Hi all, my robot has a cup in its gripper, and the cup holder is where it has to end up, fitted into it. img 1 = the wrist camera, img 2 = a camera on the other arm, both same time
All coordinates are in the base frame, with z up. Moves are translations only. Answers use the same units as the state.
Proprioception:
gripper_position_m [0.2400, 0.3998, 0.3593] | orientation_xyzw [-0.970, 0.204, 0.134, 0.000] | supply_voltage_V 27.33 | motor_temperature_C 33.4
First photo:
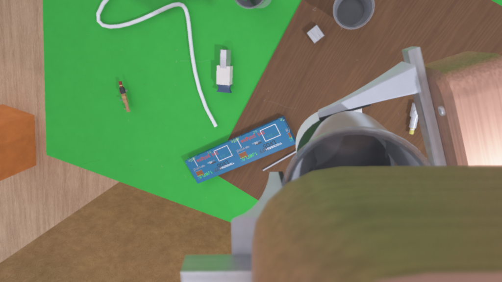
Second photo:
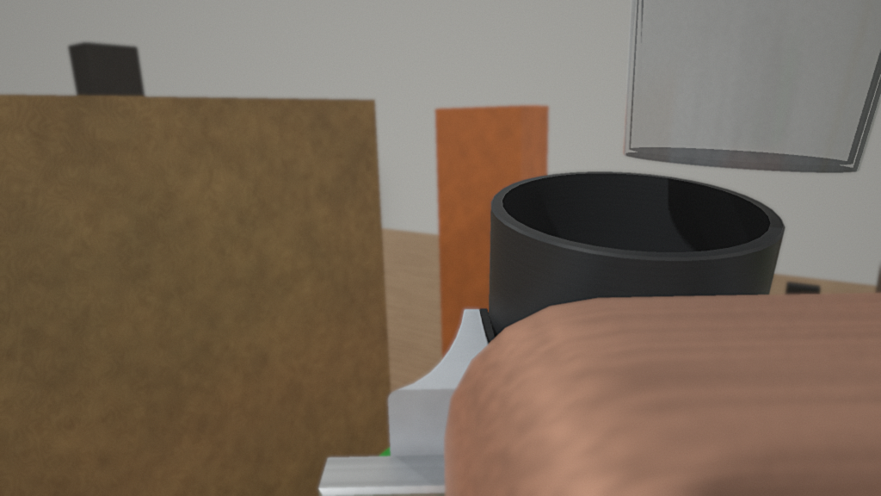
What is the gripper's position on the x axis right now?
0.2400 m
